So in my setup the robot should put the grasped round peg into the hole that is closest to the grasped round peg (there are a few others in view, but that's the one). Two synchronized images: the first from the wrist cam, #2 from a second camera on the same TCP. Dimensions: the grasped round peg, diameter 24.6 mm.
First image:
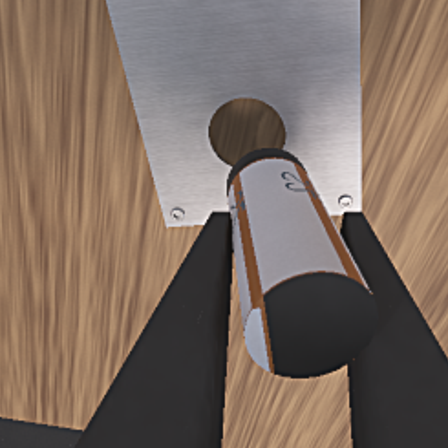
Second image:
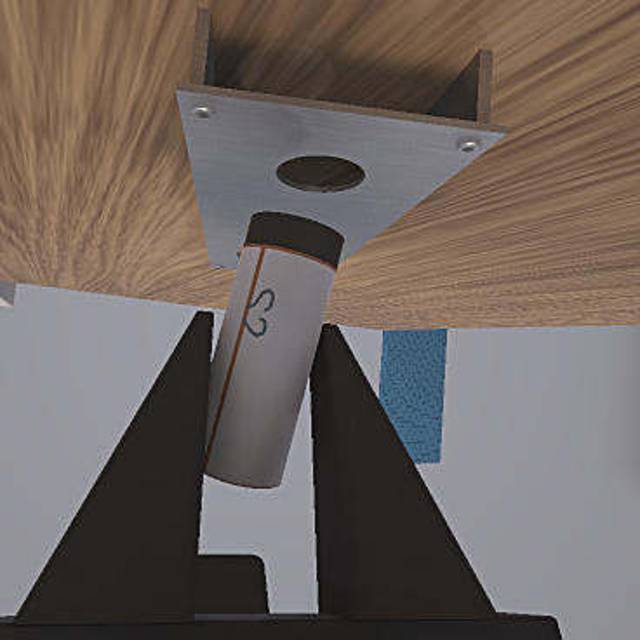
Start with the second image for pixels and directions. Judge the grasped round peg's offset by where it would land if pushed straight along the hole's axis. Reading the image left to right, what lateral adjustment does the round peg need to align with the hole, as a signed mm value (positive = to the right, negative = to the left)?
+4.8 mm

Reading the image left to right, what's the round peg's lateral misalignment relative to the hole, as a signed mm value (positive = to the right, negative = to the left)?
-4.8 mm

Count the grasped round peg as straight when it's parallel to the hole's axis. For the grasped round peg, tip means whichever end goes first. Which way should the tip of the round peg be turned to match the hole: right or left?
Left

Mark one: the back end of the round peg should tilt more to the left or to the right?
right

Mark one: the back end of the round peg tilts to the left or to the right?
left

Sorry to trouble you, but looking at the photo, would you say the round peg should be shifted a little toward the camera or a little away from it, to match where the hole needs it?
away

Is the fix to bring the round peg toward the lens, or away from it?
Away from the lens, 10.1 mm.

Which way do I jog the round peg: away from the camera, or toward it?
away
